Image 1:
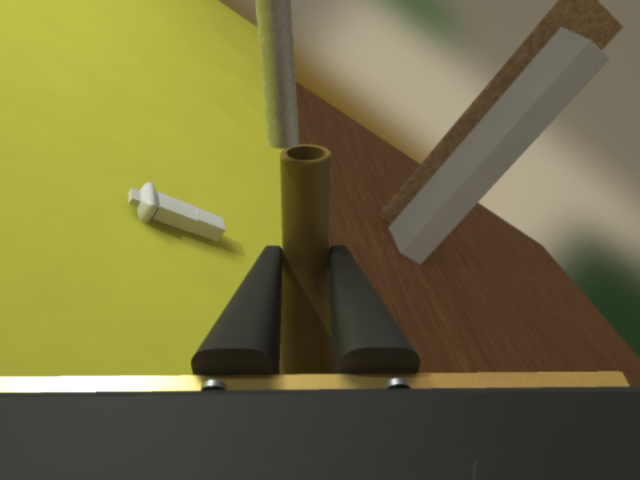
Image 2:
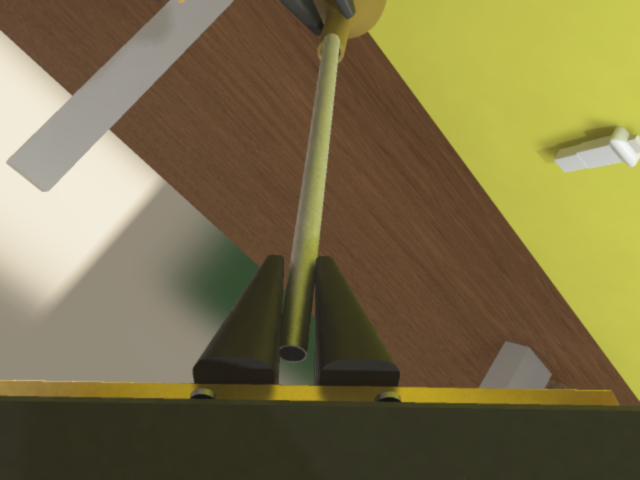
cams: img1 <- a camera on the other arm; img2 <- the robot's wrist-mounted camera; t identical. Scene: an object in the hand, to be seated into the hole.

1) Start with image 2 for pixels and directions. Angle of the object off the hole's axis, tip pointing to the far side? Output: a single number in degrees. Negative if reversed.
1

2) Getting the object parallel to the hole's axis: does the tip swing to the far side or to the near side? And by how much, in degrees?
Near side, 1°

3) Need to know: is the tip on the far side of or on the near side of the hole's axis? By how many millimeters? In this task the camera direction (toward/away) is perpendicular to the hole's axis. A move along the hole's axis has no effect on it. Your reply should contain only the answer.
Near side, 8 mm

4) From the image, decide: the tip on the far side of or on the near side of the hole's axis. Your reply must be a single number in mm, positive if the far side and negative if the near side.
-8

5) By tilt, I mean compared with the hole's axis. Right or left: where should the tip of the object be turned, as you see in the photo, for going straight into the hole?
right

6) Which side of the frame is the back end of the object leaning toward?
Right
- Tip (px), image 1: (283, 143)
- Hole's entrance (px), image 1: (305, 152)
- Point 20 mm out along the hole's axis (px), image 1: (305, 71)
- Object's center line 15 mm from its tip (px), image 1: (278, 79)
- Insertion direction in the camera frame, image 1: [-0.01, 0.86, 0.50]
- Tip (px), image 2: (331, 41)
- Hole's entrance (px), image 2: (330, 52)
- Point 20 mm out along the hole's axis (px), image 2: (324, 73)
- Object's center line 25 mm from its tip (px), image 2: (328, 68)
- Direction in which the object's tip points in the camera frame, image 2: [0.07, -0.70, 0.71]
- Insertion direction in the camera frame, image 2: [0.13, -0.70, 0.70]
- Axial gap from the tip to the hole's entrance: 5 mm
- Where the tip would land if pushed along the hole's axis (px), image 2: (332, 36)
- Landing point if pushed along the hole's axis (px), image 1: (284, 161)
